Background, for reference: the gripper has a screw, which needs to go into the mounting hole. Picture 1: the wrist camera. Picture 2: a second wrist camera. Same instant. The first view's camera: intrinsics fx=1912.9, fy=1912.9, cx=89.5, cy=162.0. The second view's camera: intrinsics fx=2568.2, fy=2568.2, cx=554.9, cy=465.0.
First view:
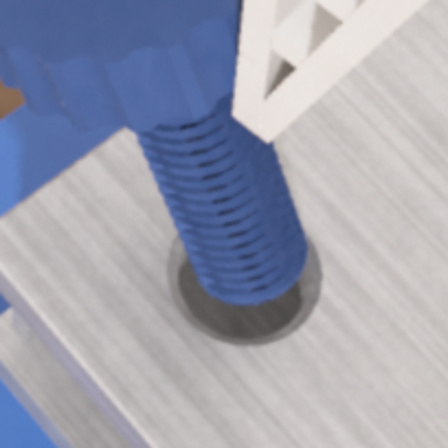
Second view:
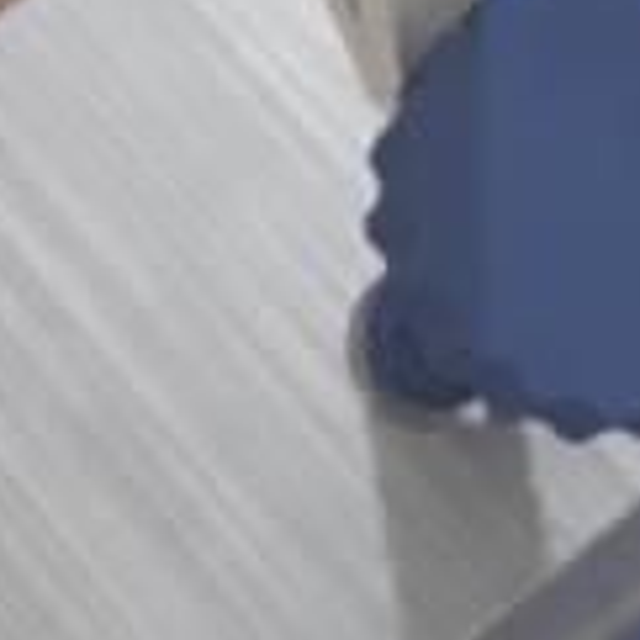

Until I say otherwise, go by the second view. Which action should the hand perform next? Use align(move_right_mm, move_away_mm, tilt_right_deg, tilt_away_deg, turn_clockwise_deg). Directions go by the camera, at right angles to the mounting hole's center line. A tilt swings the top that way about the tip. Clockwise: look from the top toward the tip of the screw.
align(0.7, 0.6, -15, 15, 0)
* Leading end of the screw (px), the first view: (252, 258)
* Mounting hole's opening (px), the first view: (244, 272)
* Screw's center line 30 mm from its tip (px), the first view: (179, 74)
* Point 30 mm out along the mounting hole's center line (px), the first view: (281, 143)
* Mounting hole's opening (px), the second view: (445, 341)
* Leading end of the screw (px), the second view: (436, 339)
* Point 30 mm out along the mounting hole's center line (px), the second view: (412, 168)
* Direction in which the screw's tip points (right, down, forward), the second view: [-0.28, 0.14, 0.95]
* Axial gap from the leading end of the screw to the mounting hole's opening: 2.2 mm
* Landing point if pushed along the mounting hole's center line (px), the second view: (438, 349)
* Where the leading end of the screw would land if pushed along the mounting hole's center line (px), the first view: (249, 266)
